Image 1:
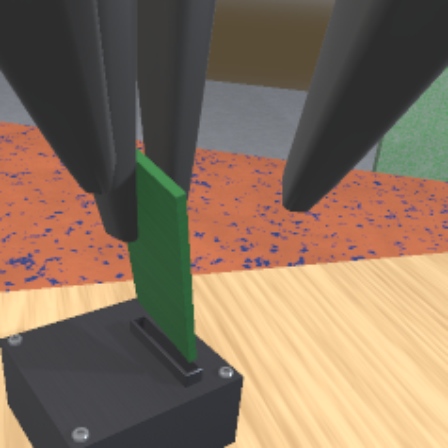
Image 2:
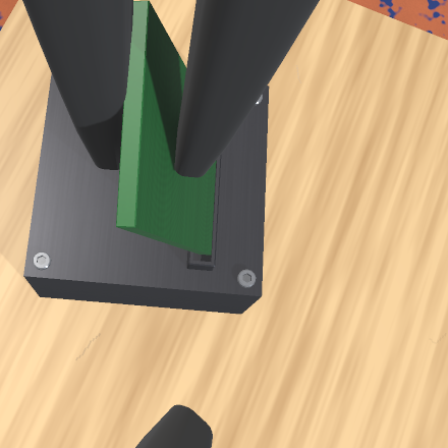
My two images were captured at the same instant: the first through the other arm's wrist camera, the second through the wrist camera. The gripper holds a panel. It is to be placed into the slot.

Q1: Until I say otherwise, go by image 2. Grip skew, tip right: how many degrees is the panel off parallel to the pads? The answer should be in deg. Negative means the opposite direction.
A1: 15
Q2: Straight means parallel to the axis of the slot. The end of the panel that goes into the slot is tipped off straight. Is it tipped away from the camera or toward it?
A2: away
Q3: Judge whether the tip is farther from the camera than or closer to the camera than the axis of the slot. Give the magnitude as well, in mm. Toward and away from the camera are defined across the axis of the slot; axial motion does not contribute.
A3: 0 mm
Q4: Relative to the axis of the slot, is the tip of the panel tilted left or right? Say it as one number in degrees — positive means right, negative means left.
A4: 12
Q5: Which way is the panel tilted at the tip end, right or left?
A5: Right
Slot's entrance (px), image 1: x=164, y=342
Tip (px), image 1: x=165, y=327
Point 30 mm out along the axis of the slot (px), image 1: x=167, y=284
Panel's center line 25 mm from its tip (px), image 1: x=160, y=291
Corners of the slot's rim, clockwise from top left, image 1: x=133, y=319, x=144, y=316, x=198, y=367, x=187, y=372
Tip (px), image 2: x=209, y=189
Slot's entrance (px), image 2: x=206, y=196
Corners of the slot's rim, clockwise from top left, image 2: x=201, y=135, x=218, y=136, x=211, y=261, x=193, y=260
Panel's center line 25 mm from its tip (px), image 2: x=195, y=175
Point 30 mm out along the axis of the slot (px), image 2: x=218, y=162
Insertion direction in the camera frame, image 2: [-0.04, 0.26, 0.96]
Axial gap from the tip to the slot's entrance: 8 mm
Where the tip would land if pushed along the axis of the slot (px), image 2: x=206, y=197
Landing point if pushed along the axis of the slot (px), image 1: x=164, y=342
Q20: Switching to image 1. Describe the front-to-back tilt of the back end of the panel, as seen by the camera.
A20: Leaning toward the camera
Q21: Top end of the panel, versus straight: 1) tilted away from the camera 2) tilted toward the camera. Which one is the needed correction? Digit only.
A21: 1
